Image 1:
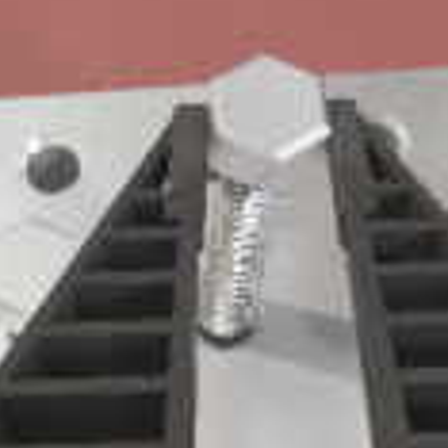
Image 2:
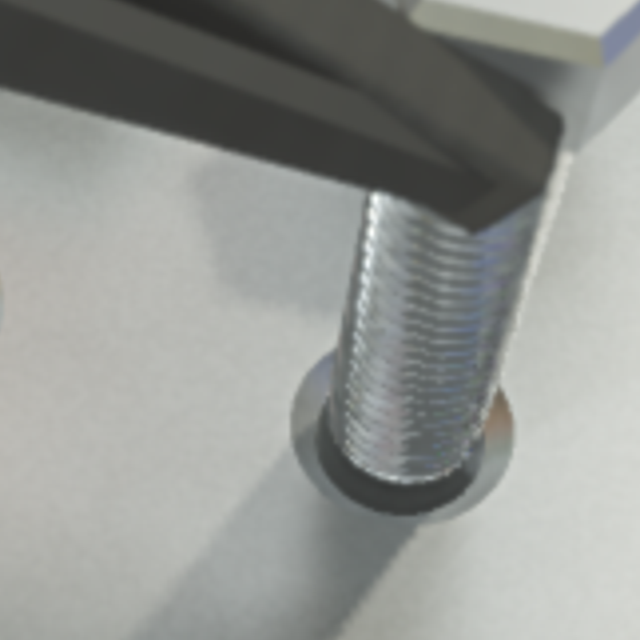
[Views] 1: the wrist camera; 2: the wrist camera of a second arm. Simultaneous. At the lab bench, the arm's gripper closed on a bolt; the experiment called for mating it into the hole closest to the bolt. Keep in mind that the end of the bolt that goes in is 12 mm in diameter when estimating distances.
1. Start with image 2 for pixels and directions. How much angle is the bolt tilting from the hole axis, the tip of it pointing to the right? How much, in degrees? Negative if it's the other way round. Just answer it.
-2

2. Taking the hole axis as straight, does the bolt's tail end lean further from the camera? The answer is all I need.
No
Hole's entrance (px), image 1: x=225, y=315
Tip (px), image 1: x=224, y=310
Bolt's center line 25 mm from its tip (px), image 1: x=238, y=250
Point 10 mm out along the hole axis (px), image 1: x=223, y=294
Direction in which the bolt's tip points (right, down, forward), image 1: [-0.11, 0.63, 0.76]
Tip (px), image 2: x=404, y=411
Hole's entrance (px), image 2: x=402, y=427
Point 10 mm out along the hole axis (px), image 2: x=415, y=357
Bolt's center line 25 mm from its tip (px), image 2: x=442, y=269
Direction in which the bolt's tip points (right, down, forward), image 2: [0.02, 0.35, 0.94]
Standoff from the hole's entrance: 2.4 mm
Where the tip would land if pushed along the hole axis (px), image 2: x=401, y=427
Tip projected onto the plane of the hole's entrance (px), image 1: x=225, y=315

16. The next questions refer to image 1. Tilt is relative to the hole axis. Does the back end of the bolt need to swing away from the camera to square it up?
No

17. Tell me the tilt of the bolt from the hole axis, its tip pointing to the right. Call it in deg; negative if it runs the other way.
-8
